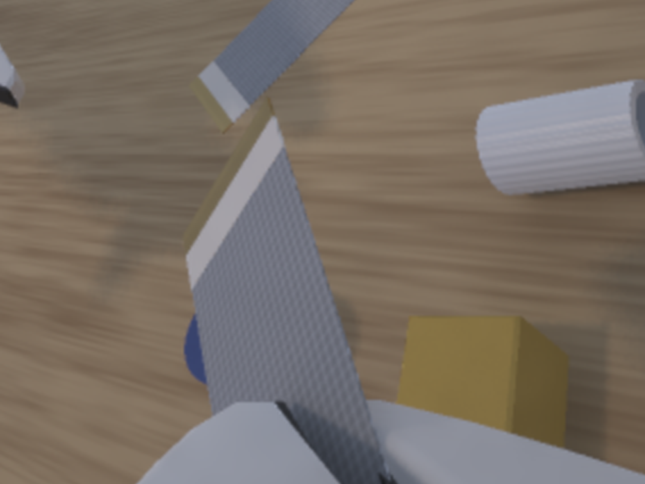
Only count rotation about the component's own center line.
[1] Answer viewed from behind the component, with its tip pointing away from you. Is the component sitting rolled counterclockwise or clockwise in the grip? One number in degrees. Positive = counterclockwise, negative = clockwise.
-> -21
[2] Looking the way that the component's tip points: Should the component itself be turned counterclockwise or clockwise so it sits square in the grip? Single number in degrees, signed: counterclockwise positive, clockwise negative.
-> 21
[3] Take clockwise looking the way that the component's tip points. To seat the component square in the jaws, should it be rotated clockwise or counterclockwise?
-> counterclockwise
